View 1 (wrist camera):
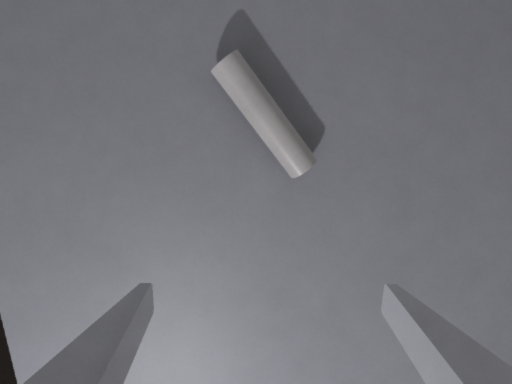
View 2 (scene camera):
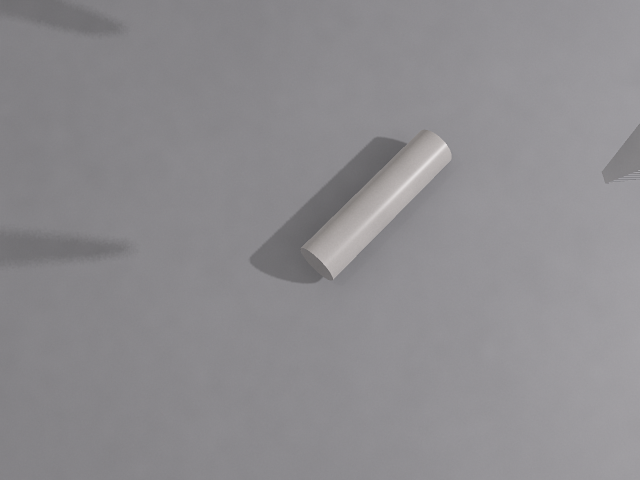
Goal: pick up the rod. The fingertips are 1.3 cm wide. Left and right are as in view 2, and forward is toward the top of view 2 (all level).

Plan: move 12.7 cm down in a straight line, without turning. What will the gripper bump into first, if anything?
The table
